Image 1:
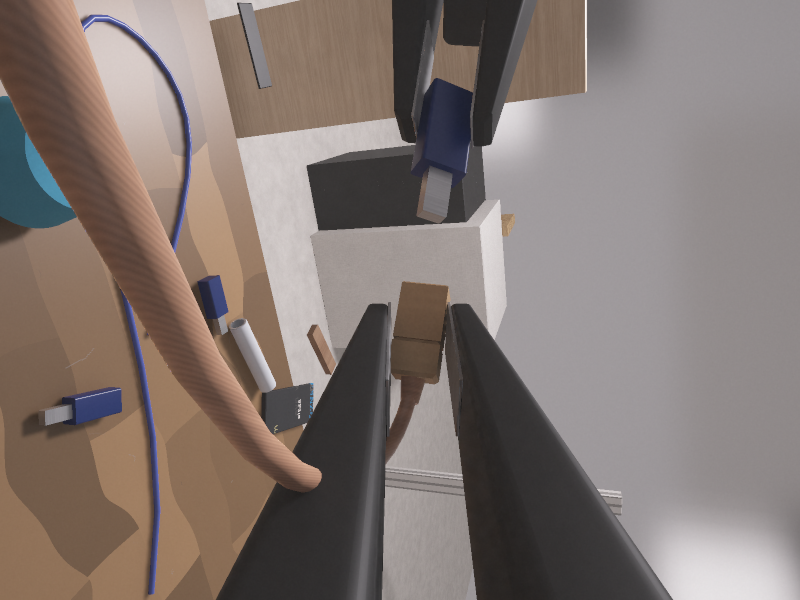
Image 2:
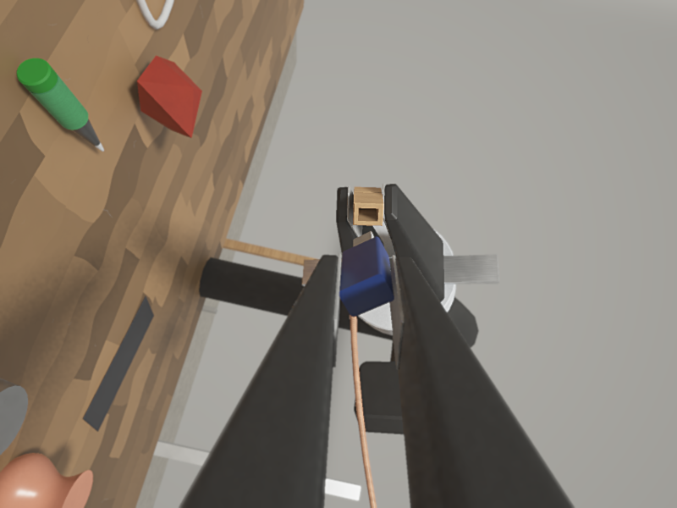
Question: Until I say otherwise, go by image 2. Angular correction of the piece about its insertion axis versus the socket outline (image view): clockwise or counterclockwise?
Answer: clockwise
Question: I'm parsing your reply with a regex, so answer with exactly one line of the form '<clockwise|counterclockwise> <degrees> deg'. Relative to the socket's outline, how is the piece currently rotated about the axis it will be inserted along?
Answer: counterclockwise 29 deg
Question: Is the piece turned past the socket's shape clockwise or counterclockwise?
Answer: counterclockwise
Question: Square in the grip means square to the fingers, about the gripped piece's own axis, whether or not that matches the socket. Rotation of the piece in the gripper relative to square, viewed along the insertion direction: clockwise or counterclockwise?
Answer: Counterclockwise
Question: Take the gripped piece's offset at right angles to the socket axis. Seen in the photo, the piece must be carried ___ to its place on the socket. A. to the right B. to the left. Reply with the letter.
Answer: A
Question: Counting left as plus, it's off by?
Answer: 1.7 mm
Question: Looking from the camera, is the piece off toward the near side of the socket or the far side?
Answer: Far side
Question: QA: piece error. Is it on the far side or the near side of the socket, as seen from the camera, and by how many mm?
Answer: Far side, 2.4 mm
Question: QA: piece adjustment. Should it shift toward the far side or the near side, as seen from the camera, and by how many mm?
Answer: Near side, 2.4 mm
